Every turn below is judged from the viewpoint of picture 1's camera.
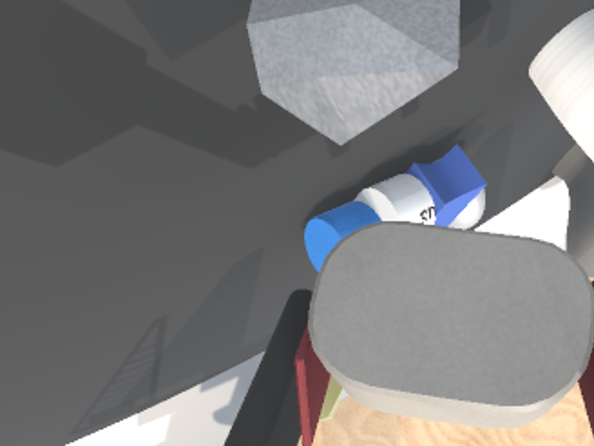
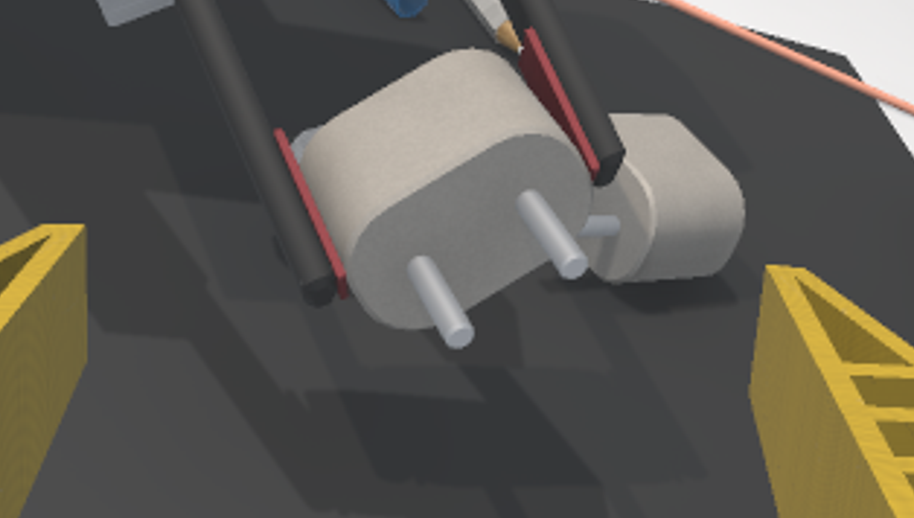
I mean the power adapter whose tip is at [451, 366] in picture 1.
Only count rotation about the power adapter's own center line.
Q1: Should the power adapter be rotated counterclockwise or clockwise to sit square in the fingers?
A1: Counterclockwise

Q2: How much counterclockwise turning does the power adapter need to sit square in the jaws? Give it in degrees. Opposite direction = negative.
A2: 11
